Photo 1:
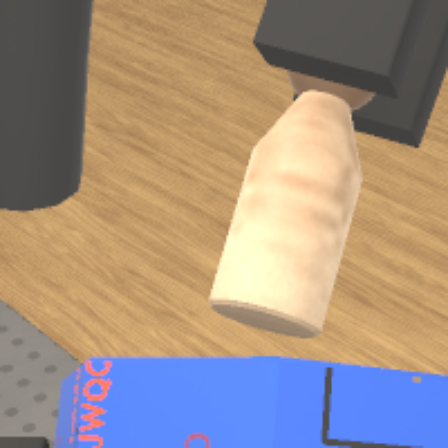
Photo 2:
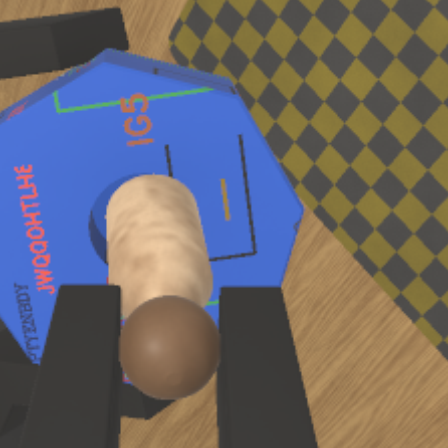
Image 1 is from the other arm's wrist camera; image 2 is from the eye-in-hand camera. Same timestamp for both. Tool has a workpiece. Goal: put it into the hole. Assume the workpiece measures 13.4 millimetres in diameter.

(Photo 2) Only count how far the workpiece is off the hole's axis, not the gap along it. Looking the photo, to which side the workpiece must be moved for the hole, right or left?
Left

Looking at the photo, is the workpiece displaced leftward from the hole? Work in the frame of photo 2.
No

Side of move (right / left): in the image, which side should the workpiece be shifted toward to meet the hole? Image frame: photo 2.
Left

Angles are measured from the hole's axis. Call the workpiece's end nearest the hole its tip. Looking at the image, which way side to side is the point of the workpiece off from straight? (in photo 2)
Left

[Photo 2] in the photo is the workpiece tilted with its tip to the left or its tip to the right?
left

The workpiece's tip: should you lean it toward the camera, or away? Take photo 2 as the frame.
away

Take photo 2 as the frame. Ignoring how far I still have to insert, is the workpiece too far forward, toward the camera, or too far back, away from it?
It's too far forward.
